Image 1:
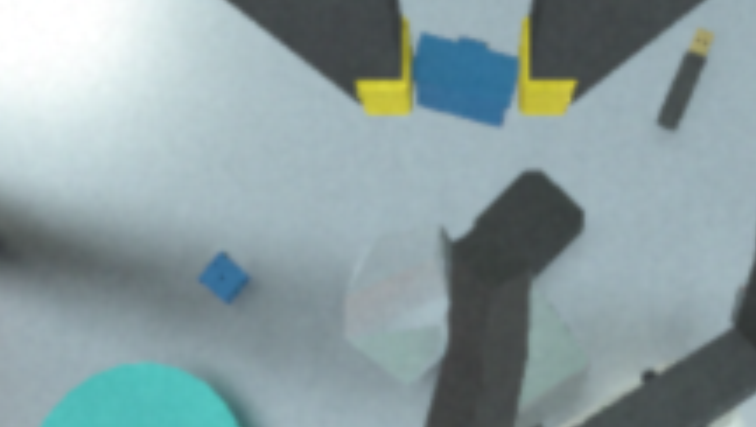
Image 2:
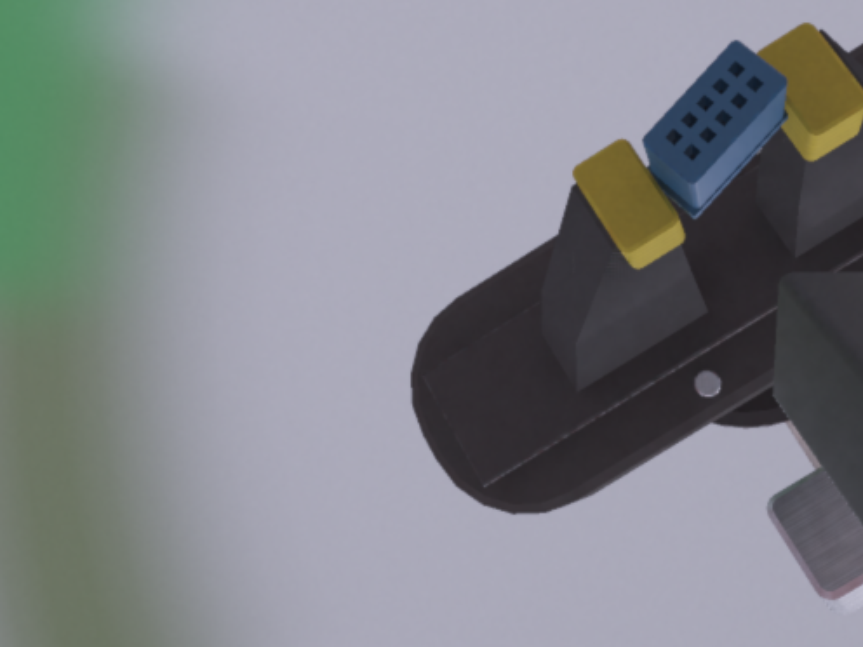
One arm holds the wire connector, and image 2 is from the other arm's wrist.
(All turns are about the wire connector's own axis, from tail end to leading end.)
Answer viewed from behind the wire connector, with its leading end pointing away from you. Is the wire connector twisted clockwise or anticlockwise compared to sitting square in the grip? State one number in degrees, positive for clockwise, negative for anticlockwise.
15
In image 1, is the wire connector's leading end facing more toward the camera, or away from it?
away
